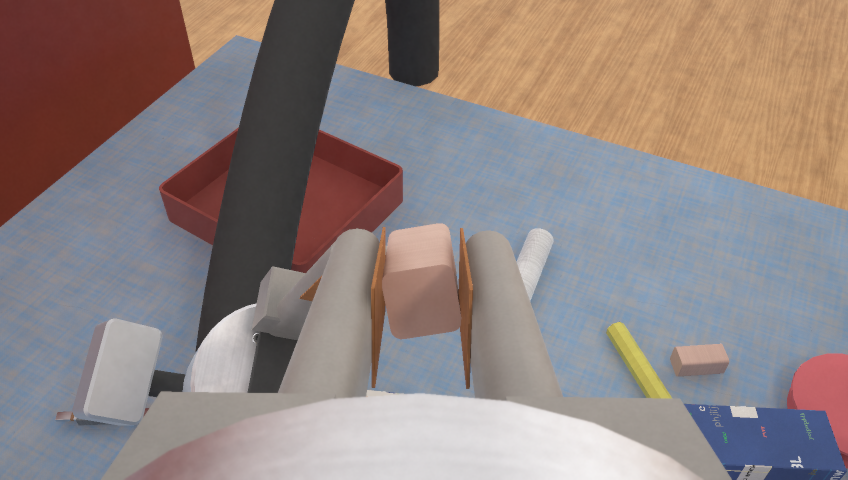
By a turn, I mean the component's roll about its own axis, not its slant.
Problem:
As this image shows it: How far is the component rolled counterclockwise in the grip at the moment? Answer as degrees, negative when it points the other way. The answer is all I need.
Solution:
10

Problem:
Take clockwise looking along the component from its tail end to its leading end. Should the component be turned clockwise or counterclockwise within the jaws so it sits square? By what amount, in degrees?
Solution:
Clockwise, 10°

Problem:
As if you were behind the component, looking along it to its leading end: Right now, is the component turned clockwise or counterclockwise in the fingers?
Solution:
Counterclockwise
